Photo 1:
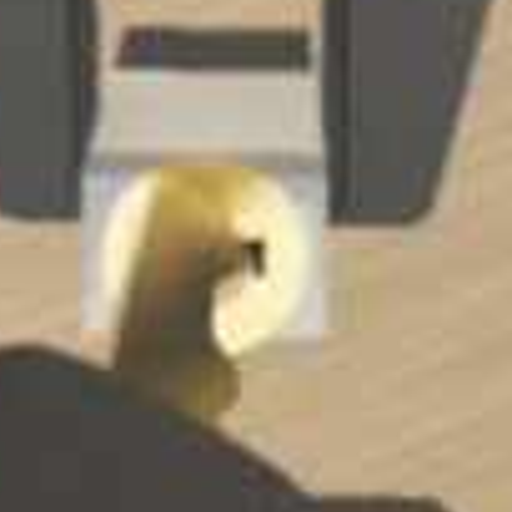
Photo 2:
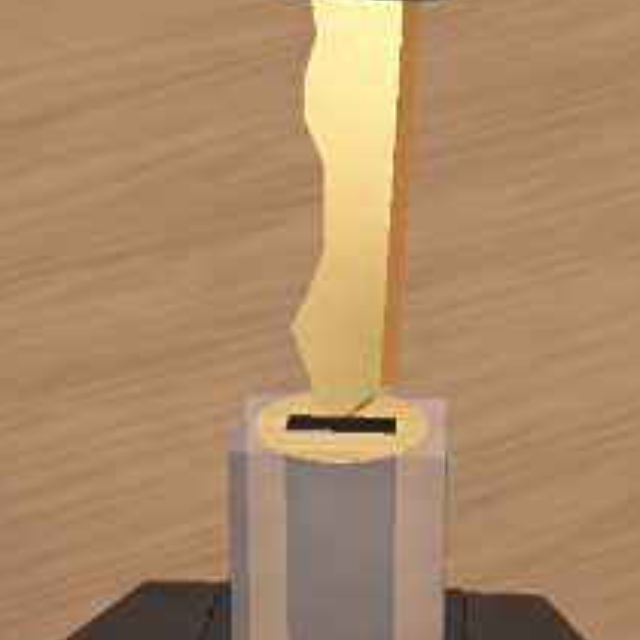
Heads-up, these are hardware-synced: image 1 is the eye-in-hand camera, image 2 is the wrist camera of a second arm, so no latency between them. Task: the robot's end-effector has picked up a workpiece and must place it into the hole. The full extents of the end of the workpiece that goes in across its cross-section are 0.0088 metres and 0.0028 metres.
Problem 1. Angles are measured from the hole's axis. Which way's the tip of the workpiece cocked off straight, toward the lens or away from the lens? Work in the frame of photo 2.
Toward
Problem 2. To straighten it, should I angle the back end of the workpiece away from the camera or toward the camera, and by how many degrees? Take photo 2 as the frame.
Toward the camera, 5 degrees
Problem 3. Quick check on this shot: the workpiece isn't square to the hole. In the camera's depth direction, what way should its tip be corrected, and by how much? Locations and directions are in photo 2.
Away from the camera, 5°
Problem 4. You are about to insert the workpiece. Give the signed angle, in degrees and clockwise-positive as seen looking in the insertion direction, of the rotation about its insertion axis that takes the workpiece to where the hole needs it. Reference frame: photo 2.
-29°
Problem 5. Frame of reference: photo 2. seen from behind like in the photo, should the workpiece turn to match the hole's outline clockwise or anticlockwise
anticlockwise
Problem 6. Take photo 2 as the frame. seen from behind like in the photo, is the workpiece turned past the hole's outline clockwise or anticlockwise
clockwise
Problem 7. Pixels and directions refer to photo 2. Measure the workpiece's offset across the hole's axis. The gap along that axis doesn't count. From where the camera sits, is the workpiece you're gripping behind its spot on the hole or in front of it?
In front
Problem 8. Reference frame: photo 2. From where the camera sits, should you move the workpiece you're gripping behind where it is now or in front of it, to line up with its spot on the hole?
Behind
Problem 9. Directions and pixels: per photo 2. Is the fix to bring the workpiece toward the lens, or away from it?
Away from the lens, 3.7 mm.
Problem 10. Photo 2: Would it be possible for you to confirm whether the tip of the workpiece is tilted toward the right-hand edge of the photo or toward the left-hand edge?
It is tilted toward the left-hand edge.
